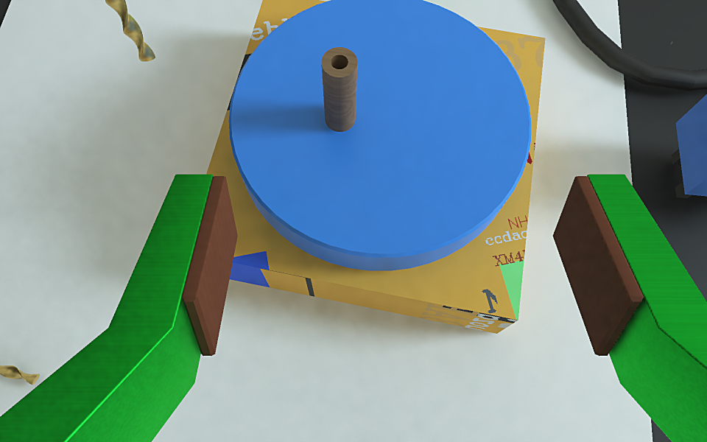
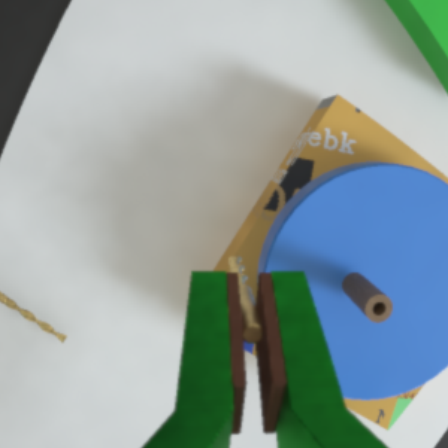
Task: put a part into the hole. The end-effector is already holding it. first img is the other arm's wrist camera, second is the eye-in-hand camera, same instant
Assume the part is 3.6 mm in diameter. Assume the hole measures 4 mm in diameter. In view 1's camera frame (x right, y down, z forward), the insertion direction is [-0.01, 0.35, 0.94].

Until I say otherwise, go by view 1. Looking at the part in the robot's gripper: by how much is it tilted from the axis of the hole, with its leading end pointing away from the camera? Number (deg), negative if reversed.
0
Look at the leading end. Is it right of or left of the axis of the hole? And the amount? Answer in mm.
41.9 mm left
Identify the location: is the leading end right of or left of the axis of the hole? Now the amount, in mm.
41.9 mm left
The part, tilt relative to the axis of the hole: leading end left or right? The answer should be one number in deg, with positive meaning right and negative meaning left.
+1
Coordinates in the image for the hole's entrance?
(339, 62)
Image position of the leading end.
(147, 58)
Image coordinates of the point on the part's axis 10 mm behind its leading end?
(131, 29)
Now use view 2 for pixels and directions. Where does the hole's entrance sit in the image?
(379, 308)
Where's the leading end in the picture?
(235, 259)
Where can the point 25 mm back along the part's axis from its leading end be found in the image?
(241, 286)
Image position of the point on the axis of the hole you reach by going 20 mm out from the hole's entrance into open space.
(405, 334)
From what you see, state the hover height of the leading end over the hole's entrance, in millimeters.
2.0
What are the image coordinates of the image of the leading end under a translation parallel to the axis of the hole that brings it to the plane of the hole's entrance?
(234, 257)
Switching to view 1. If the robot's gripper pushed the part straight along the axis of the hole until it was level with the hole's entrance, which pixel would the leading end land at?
(150, 63)
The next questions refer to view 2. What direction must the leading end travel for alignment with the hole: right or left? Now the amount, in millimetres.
41.1 mm right
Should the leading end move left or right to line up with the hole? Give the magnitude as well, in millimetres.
41.1 mm right
